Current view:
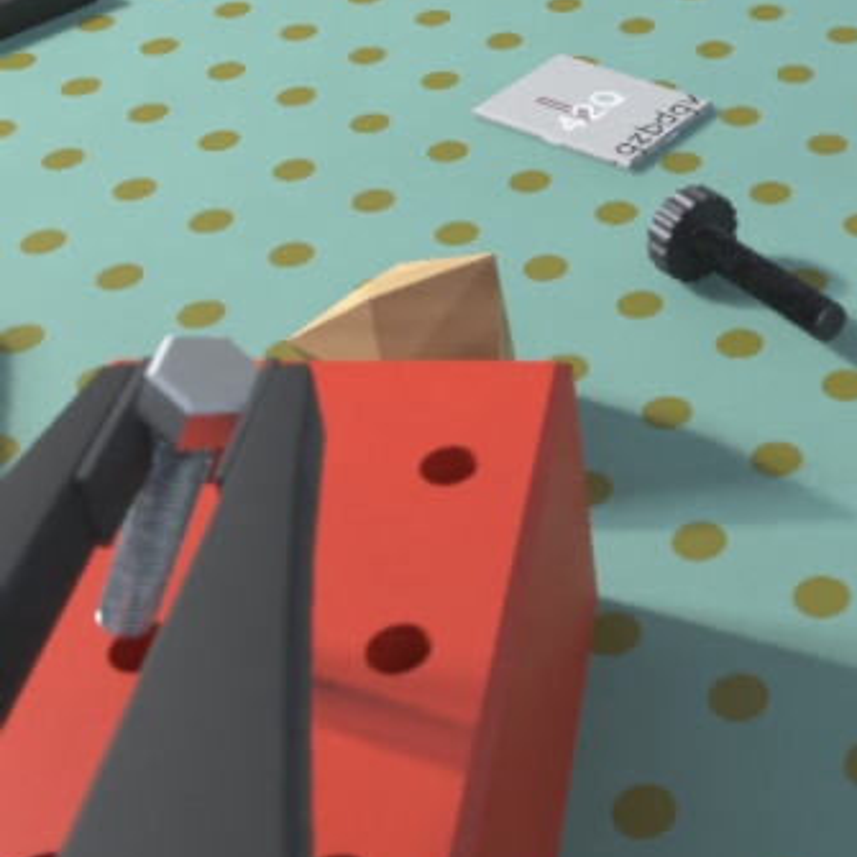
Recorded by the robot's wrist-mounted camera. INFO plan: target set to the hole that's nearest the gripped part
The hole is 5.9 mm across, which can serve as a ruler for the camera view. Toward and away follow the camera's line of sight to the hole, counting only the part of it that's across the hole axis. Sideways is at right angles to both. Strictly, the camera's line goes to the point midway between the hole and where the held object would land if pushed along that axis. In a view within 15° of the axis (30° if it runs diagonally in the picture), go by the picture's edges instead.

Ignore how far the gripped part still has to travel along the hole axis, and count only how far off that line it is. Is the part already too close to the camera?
No
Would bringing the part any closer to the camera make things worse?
No
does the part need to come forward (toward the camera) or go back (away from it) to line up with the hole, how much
forward, 1.6 mm
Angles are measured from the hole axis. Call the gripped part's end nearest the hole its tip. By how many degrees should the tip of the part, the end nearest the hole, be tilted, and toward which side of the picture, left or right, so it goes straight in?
21° to the right
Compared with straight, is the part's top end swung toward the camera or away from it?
The top end is swung toward the camera.
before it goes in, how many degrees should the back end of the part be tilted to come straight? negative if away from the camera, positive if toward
-16°
